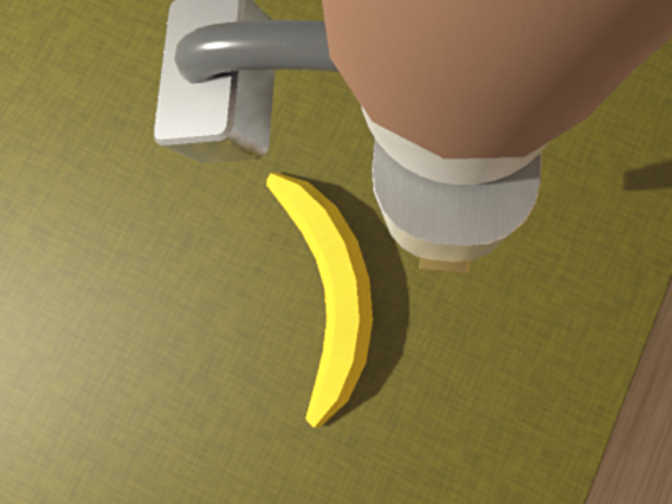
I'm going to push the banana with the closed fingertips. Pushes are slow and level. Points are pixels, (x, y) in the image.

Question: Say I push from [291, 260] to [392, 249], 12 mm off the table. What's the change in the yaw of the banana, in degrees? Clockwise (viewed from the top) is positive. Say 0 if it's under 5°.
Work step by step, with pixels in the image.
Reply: In the image, it goes mostly right.
The center of mass is at [333, 286].
The push's line passes above the center of mass.
Pushing right, above the center of mass, turns it clockwise.
Answer: 41
